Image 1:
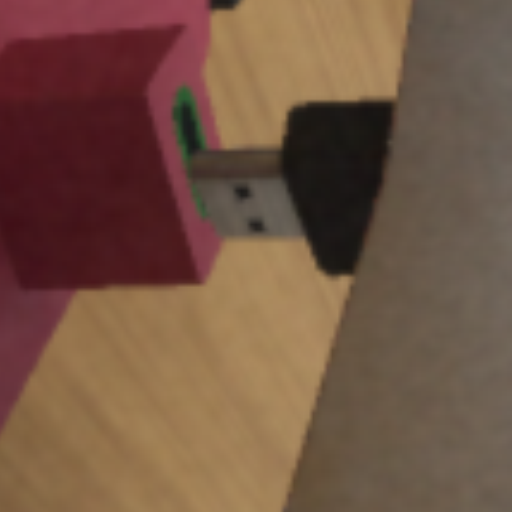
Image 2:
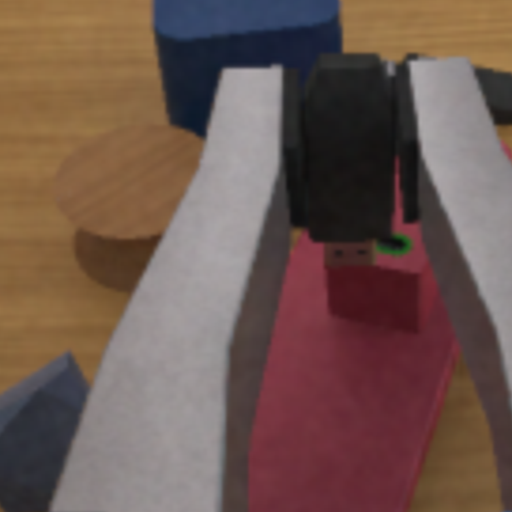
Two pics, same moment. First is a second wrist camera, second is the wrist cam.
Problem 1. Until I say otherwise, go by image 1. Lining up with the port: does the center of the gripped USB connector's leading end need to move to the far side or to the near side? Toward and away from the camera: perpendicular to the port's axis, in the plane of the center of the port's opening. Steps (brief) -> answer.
Image 1: tip at (206, 196), port at (195, 154)
Image 2: tip at (350, 261), port at (380, 241)
Let g be the gap along the axis, d the offset away from image 1's camera, and s the offset downward in image 1
s ≈ 3.0 mm
In image 1 it looks 0.5 mm out along the axis: 0.93 g + 0.36 d - 0.01 s = 0.5
In image 2 it looks -4.8 mm across the axis (right is positive): 0.75 d + 0.66 s = -4.8
Solving: g = 4.1 mm, d = -9.0 mm
Answer: Far side
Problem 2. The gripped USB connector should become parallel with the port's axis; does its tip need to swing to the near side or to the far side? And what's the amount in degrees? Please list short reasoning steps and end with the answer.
Tip at (206, 196)
10 mm back along its center line: (348, 191)
If it were straight, that would be at (347, 187)
The difference has a component of 1.2 px to the far side
At about 3.94 px/mm, that's 1.2 / 3.94 = 0.3 mm
Its back end leans asin(0.3 / 10) = 2° that way, so its tip points to the near side
Answer: 2 degrees to the far side
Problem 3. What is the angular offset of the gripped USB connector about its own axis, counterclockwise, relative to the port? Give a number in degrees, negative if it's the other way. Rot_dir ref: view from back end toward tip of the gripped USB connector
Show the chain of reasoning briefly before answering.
Across its tip, its midline runs from (203, 210) to (209, 181)
Matched to the port, that would run from (201, 206) to (210, 186)
So it's rolled about 20° counterclockwise
Answer: +20
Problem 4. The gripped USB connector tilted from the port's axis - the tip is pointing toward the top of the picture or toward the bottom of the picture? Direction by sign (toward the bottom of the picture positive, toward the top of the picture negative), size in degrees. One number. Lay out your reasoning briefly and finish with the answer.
Tip at (206, 196)
10 mm back along its center line: (348, 191)
If it were straight, that would be at (347, 187)
The difference has a component of 4.4 px toward the bottom of the picture
At about 15.25 px/mm, that's 4.4 / 15.25 = 0.3 mm
Its back end leans asin(0.3 / 10) = 2° that way, so its tip points toward the top of the picture
Answer: -2
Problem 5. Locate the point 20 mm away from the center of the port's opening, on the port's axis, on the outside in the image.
(456, 135)
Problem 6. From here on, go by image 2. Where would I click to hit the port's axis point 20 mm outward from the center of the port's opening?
(376, 150)
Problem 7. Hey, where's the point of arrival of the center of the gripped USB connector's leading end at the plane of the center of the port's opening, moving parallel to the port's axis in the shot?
(351, 278)
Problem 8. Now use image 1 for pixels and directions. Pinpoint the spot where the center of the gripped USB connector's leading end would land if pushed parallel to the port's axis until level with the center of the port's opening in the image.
(151, 199)
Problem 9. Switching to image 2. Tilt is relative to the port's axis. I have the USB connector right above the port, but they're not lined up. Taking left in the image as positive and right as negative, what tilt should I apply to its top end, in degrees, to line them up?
2°
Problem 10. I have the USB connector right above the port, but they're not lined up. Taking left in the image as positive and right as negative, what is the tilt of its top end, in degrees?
-2°
